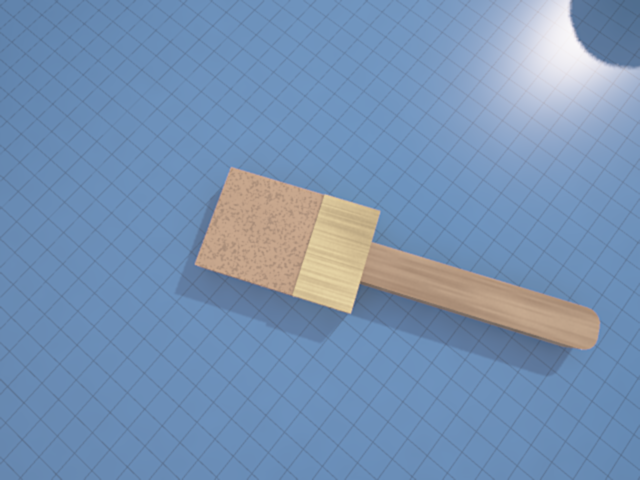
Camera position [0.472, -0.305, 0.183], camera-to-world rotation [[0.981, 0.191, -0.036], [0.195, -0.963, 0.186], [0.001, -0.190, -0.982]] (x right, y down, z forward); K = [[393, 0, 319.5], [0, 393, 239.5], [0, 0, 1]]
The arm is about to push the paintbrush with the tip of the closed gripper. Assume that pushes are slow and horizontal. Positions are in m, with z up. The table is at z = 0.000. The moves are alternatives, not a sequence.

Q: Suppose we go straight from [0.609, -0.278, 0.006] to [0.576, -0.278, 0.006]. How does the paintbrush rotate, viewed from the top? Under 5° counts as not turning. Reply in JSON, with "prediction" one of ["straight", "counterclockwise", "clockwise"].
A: {"prediction": "straight"}

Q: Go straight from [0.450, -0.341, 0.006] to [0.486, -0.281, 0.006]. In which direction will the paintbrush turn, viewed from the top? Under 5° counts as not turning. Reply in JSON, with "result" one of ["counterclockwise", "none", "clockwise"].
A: {"result": "none"}

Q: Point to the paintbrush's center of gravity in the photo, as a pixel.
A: [360, 261]

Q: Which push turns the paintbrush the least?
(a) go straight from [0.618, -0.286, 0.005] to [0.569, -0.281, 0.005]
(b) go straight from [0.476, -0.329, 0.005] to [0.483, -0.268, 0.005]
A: (a)

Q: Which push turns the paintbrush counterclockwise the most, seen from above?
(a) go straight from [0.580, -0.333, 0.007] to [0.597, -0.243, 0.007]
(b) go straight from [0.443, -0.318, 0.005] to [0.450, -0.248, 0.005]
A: (a)

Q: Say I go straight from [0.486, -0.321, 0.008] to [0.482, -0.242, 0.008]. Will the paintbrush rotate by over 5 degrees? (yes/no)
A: yes

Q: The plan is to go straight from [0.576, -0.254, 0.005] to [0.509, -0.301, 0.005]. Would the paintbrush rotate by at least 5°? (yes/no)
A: yes

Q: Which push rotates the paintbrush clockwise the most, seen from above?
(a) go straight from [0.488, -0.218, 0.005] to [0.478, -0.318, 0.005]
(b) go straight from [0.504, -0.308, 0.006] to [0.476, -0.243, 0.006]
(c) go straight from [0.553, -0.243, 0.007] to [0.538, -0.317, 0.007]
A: (c)

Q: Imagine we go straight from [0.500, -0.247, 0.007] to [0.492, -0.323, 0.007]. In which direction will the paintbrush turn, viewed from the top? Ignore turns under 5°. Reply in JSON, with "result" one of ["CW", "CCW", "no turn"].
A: {"result": "CW"}
